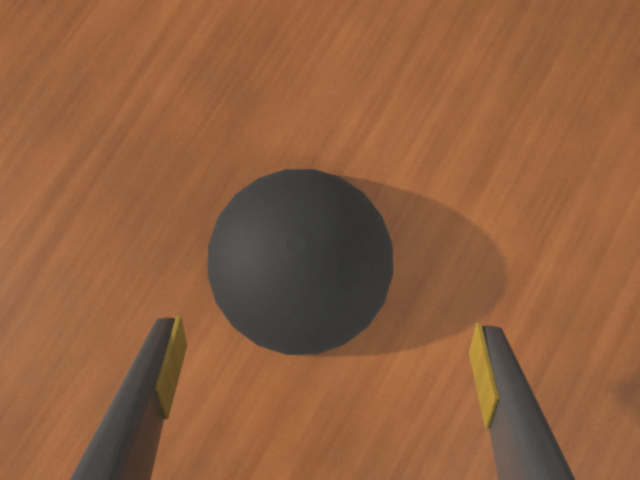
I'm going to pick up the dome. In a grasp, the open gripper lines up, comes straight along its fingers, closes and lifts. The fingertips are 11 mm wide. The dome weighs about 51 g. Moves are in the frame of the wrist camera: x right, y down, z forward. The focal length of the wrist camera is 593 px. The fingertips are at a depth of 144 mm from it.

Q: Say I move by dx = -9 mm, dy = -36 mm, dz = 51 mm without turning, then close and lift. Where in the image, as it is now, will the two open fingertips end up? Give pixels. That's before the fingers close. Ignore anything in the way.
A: (193, 198) and (405, 203)

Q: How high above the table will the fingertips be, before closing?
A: 29 mm

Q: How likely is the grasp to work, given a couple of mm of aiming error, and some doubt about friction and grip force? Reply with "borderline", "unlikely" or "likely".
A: unlikely
